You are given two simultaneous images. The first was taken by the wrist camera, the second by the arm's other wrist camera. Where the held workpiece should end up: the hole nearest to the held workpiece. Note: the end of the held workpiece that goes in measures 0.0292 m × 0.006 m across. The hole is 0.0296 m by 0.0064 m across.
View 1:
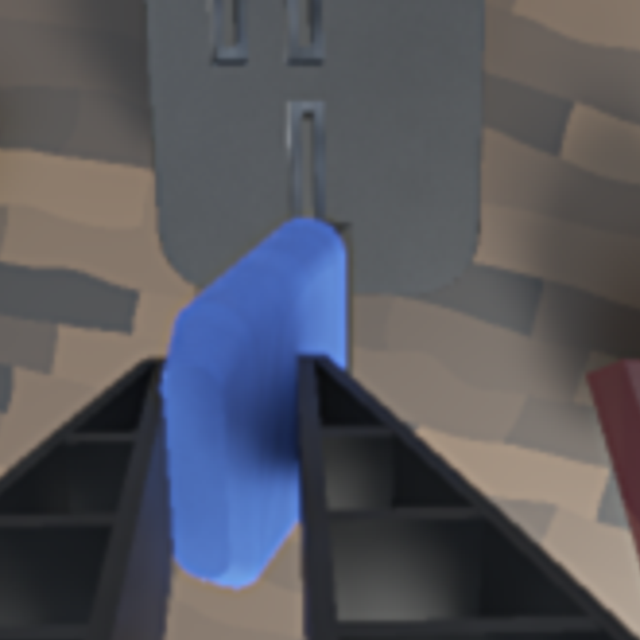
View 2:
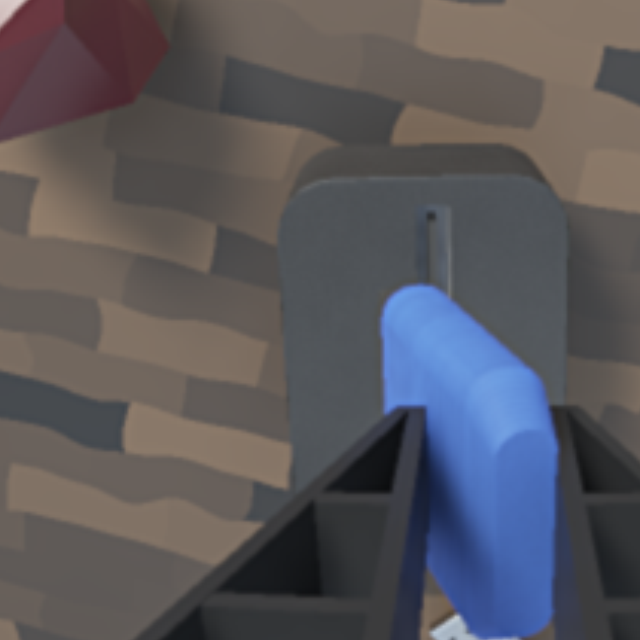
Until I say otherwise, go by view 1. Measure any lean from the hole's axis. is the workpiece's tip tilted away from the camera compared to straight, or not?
no
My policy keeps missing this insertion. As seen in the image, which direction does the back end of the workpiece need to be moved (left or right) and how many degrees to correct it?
Right, 15.2 degrees
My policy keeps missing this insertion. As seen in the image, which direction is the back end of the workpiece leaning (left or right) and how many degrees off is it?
Left, 15.2 degrees
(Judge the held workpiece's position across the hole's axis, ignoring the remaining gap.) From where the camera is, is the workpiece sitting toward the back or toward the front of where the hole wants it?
back
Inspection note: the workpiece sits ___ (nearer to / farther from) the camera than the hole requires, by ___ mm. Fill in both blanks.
Farther from, 2 mm
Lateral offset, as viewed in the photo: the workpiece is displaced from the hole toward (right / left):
Right
